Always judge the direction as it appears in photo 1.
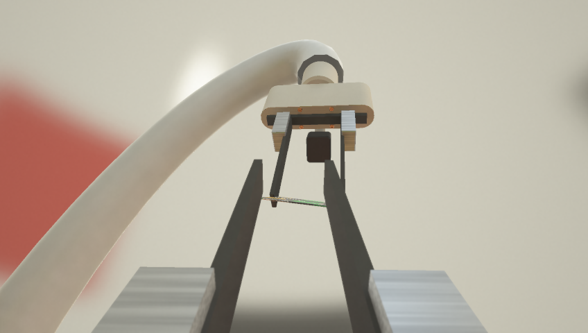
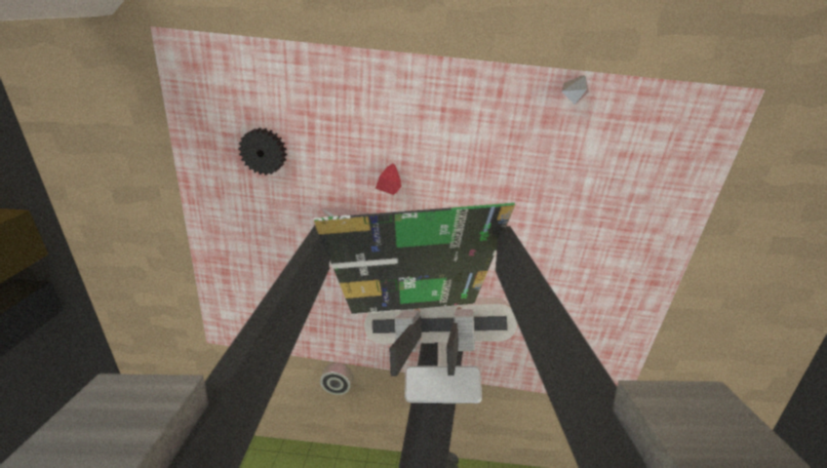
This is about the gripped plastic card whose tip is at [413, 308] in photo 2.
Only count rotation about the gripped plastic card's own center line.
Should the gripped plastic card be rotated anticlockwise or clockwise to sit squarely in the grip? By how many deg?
6° anticlockwise
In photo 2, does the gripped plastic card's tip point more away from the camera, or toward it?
away
